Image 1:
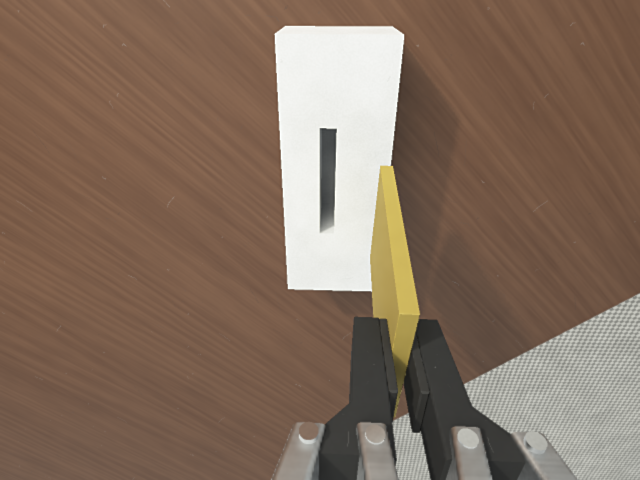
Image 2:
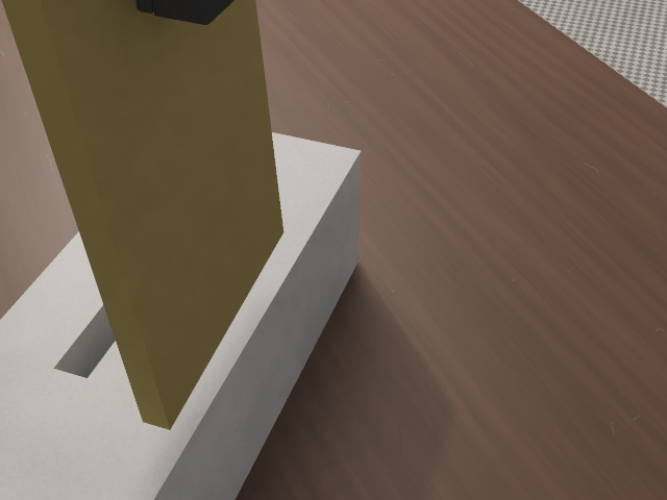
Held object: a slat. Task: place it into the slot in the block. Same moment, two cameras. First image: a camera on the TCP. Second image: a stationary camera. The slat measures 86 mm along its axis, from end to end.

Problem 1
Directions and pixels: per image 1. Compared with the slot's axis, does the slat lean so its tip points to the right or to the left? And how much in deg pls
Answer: 2° right
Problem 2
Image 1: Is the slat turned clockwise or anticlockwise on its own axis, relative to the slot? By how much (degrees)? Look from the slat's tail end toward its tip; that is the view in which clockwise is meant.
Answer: 1° clockwise
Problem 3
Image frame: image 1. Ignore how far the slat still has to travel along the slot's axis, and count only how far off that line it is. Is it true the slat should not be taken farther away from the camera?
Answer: Yes
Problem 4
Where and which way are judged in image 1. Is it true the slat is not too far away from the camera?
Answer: No
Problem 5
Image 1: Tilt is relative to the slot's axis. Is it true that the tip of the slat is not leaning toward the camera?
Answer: No
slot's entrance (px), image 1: x=327, y=184
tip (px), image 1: x=380, y=215
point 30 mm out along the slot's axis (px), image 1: x=325, y=215
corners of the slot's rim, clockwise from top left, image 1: x=319, y=128, x=336, y=128, x=334, y=233, x=319, y=233
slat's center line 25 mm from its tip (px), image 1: x=383, y=248
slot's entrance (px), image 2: x=138, y=284
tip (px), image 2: x=219, y=319
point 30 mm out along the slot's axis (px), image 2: x=118, y=172
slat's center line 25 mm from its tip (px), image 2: x=200, y=227
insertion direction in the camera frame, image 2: [0.00, 0.76, 0.65]
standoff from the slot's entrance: 0.87 cm
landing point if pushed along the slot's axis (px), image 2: x=223, y=350
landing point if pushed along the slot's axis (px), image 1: x=378, y=207
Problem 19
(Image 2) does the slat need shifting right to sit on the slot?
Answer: no
